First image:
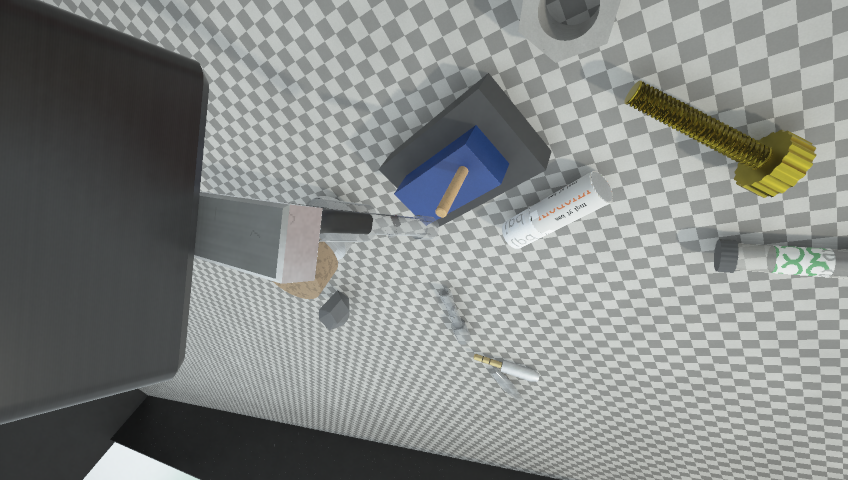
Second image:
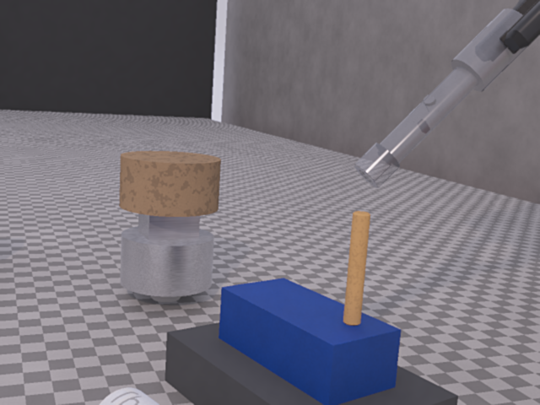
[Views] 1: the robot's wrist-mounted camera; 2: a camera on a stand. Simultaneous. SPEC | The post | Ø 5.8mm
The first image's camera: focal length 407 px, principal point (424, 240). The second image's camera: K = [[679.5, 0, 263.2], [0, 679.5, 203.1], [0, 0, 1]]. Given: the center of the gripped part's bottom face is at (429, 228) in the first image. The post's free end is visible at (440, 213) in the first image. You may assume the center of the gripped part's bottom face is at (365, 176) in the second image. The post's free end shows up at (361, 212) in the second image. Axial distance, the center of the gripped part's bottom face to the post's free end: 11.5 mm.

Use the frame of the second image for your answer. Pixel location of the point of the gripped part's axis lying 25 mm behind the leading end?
(420, 122)
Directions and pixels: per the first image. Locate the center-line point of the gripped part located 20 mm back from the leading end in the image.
(405, 226)
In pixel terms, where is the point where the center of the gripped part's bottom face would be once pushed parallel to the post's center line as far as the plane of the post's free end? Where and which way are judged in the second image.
(362, 211)
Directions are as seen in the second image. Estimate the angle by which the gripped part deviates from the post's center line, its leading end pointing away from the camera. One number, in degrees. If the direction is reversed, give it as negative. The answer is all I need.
-20
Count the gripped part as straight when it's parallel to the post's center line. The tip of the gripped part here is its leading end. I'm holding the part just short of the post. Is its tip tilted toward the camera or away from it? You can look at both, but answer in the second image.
Toward the camera.
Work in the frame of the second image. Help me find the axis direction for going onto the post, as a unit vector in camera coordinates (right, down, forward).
[-0.06, 0.98, 0.18]
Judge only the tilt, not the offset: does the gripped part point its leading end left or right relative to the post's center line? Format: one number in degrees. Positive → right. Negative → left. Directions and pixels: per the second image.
-39
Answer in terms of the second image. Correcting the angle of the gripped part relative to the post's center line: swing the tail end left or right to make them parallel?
Left
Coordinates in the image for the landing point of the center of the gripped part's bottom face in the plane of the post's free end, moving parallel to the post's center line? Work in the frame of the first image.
(437, 212)
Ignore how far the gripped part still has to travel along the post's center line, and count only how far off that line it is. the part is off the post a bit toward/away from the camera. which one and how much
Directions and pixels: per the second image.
away, 1.4 mm
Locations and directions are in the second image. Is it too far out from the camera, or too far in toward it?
Too far out from the camera, 1.4 mm.
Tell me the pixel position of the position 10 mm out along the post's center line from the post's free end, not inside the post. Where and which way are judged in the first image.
(433, 227)
